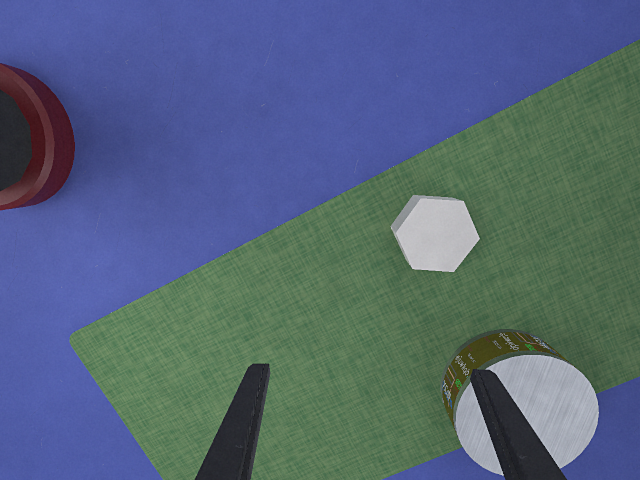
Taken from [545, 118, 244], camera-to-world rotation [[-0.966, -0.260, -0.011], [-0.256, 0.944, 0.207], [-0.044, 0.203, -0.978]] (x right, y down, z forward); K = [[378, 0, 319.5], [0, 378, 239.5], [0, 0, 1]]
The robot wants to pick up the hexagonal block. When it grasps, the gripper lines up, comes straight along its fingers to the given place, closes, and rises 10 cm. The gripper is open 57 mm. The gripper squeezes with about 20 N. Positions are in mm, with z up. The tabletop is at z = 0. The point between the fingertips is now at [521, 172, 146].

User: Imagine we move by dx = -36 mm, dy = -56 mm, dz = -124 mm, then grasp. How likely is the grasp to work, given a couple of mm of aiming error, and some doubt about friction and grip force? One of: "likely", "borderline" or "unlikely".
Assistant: unlikely

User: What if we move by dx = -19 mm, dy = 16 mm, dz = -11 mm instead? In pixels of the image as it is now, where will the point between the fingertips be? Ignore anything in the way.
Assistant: [408, 410]

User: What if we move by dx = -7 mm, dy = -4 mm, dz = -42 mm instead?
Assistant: [381, 308]

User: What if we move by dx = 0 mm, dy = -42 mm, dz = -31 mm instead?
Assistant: [397, 213]

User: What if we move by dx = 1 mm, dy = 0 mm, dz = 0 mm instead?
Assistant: [365, 369]

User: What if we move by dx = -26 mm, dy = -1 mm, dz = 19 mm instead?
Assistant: [485, 439]

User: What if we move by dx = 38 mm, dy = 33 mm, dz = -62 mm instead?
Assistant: [259, 338]

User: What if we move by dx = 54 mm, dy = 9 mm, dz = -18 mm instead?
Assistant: [201, 325]
